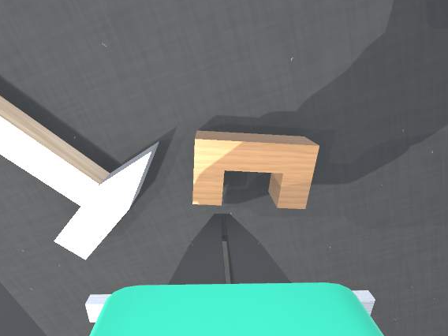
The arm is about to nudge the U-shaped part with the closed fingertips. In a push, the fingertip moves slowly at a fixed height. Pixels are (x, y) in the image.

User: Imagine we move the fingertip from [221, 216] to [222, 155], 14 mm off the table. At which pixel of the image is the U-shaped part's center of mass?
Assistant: [250, 164]

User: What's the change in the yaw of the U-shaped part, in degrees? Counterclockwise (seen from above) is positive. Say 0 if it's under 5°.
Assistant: -34
